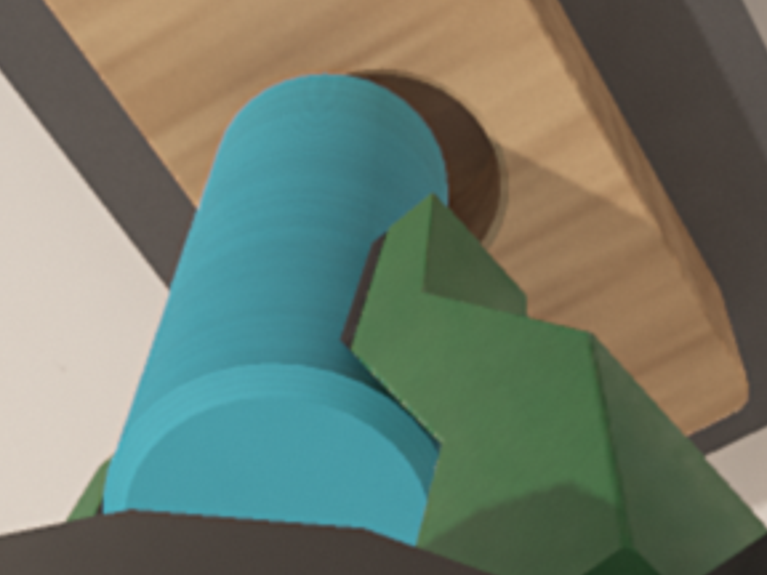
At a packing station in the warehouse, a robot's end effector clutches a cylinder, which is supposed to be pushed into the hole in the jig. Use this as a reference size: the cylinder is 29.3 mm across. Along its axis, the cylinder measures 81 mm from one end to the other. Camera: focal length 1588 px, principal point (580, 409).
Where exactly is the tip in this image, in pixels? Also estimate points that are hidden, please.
(332, 180)
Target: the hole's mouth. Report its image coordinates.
(386, 187)
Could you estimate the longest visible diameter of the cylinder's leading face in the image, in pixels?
200
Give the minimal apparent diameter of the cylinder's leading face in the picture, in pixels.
183
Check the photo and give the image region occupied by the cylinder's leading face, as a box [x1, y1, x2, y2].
[232, 85, 430, 269]
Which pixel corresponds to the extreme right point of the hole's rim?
(498, 208)
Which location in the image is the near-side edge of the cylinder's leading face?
(347, 86)
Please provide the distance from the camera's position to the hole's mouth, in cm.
20.9 cm
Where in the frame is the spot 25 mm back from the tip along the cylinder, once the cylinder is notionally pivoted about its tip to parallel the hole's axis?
(314, 263)
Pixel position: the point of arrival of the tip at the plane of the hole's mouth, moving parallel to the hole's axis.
(332, 178)
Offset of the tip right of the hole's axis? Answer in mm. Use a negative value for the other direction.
-7.0
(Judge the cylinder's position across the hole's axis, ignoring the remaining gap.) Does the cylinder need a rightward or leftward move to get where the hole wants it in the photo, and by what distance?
Rightward, 7.0 mm
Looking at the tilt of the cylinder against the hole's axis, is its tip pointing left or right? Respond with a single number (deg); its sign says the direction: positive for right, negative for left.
-1
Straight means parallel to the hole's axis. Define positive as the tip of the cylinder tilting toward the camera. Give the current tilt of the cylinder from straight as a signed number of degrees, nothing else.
-2
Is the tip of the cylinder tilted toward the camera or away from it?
away
